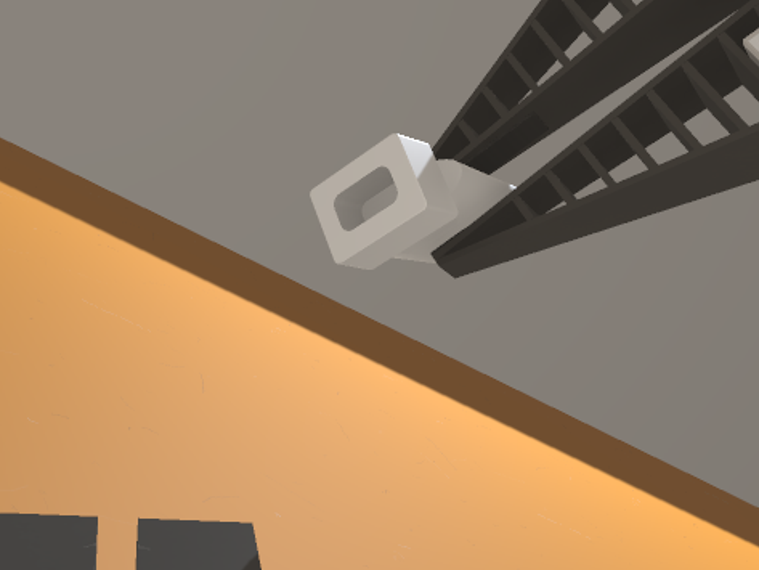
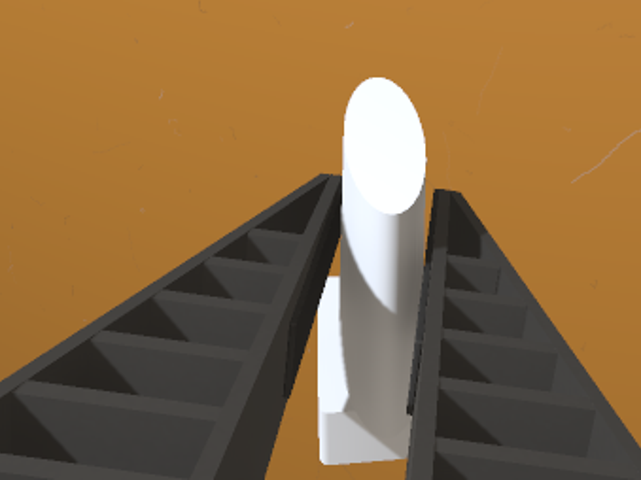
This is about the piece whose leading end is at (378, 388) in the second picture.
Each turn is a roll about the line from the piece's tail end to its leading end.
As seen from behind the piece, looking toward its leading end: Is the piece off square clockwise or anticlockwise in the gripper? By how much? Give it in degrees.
11.7° anticlockwise
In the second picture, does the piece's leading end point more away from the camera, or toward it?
away
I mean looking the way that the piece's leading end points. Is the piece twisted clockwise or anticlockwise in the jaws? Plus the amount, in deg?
11.7° anticlockwise
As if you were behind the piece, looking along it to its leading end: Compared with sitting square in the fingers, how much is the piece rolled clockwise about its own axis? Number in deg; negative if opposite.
-11.7
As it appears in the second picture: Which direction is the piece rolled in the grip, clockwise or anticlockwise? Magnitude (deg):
11.7° anticlockwise
